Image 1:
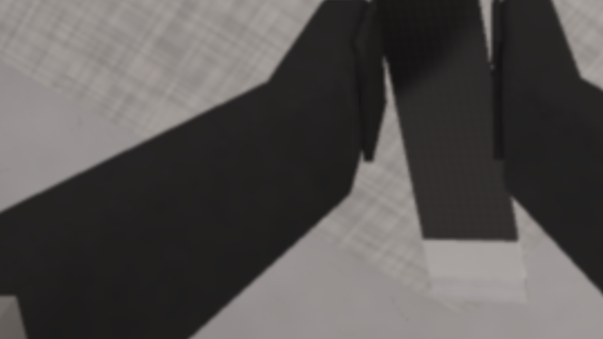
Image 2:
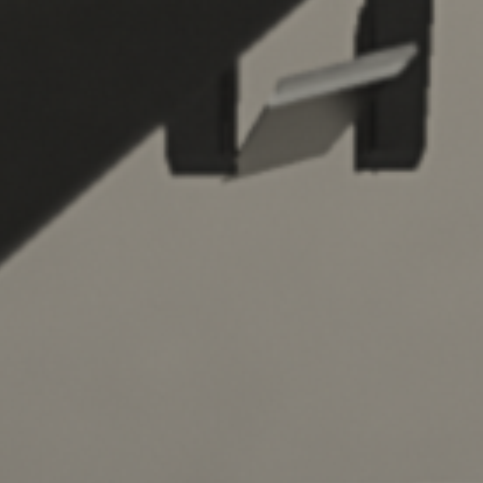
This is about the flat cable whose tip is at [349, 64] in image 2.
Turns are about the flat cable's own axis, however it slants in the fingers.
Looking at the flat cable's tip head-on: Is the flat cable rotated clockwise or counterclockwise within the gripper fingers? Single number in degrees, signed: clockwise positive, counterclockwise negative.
-16
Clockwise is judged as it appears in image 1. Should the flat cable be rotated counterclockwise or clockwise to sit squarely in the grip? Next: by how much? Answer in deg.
Counterclockwise, 16°
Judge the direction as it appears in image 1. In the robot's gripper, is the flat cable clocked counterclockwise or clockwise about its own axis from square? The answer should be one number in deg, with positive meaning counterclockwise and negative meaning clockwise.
-16
